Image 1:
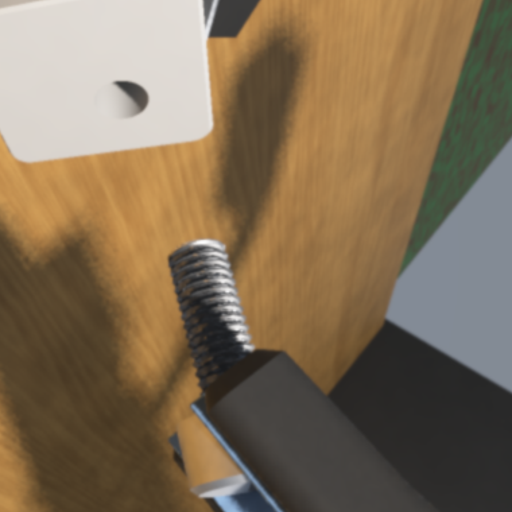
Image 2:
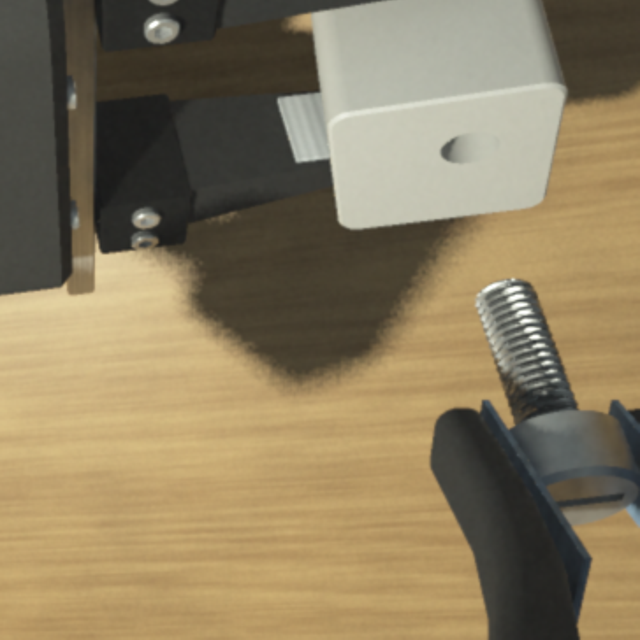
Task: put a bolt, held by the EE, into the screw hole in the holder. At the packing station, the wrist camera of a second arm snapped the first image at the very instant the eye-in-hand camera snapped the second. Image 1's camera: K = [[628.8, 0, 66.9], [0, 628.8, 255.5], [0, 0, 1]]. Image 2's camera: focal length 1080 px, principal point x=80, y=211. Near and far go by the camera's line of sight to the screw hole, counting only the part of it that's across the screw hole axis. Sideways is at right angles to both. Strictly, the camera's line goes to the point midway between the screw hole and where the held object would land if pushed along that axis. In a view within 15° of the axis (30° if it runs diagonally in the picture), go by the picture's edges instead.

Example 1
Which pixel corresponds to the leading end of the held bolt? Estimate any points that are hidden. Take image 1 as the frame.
x=195, y=252
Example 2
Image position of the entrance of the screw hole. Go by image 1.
x=121, y=100
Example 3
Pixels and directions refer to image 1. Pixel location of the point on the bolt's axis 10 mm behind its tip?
x=213, y=321
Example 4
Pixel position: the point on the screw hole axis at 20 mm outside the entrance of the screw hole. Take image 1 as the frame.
x=122, y=203
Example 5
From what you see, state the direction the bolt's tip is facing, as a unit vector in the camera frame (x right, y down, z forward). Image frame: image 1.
[-0.15, -0.88, 0.45]
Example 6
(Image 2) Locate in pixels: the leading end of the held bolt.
x=504, y=294
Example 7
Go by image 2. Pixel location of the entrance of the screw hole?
x=469, y=148
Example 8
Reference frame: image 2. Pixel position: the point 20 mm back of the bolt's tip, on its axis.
x=550, y=426
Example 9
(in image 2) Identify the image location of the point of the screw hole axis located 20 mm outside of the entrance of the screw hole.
x=494, y=261
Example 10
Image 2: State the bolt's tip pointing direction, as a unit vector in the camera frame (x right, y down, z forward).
[-0.03, -0.76, 0.65]
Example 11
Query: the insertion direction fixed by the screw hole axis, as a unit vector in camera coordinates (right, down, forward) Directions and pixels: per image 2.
[0.00, -0.86, 0.50]
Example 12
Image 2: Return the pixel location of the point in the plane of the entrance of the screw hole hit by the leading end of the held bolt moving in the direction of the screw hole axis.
x=464, y=113
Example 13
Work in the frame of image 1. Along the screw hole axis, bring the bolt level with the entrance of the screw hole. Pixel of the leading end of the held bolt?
x=182, y=85
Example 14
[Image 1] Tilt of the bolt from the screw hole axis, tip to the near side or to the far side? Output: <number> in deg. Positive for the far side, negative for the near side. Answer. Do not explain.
-3
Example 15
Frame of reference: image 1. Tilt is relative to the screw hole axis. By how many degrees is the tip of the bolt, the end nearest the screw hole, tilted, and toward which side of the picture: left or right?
10° to the left
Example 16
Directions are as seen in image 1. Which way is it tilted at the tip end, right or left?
left
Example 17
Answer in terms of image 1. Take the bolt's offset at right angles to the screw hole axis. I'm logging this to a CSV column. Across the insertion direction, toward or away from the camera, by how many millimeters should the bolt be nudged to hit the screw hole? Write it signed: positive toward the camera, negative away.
-2.2
